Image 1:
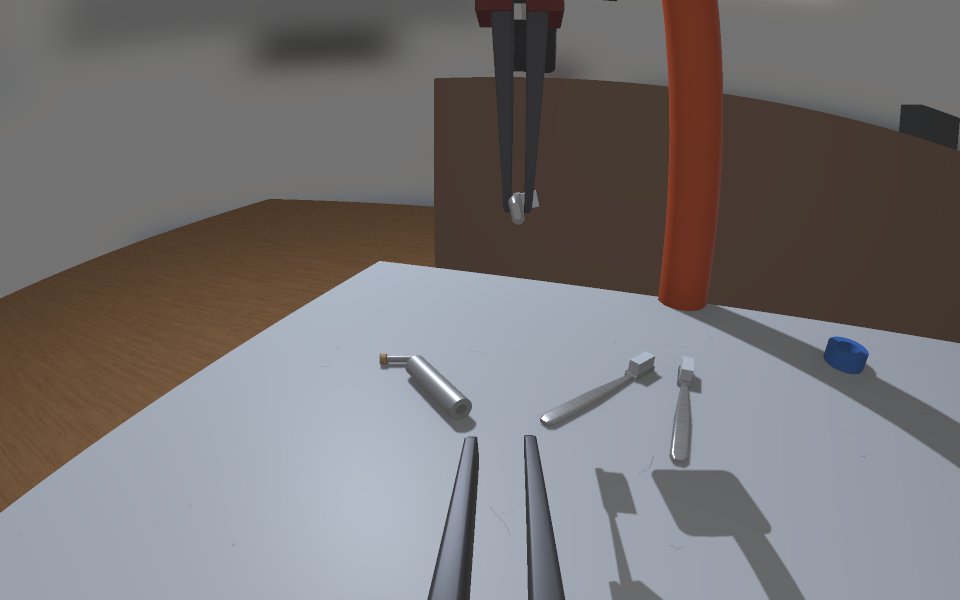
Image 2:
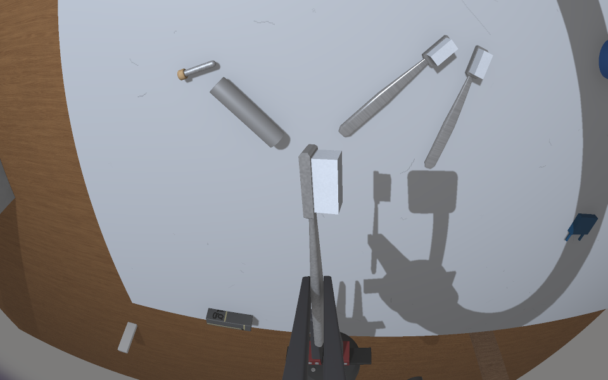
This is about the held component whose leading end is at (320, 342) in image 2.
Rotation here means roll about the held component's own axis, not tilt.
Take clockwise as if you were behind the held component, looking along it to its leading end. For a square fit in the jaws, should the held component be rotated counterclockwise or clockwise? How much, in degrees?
Counterclockwise, 13.3 degrees
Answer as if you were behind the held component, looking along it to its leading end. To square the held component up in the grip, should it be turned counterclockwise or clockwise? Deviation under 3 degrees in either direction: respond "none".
Counterclockwise
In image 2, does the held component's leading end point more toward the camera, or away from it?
Away
